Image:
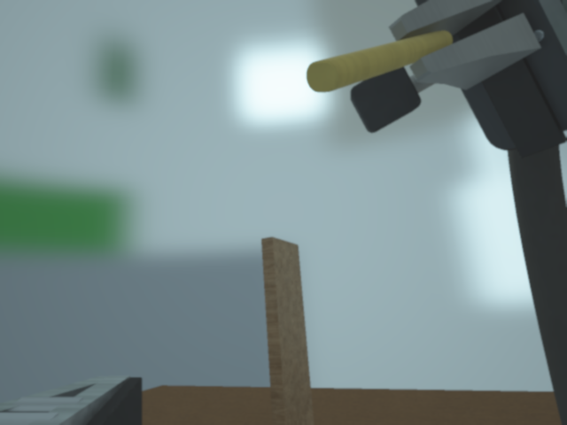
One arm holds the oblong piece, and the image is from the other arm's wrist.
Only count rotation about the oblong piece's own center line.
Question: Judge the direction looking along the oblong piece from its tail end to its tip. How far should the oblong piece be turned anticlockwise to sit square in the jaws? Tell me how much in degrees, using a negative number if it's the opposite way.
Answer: -29
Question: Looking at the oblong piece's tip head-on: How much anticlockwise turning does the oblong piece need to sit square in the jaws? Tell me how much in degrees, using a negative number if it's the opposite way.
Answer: 29
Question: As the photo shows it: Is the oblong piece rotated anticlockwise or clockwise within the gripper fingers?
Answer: Clockwise
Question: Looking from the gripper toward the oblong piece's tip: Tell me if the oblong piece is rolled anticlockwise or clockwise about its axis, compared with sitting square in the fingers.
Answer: Anticlockwise
